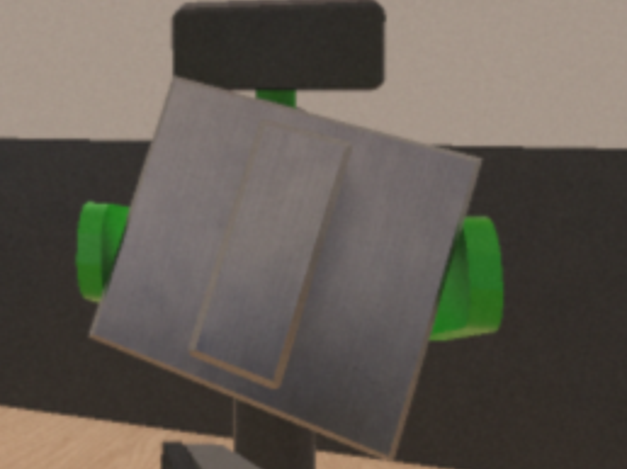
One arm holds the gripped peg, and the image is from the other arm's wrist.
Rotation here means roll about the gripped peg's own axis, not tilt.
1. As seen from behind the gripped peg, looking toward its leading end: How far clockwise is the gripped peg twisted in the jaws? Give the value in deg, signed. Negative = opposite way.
-17
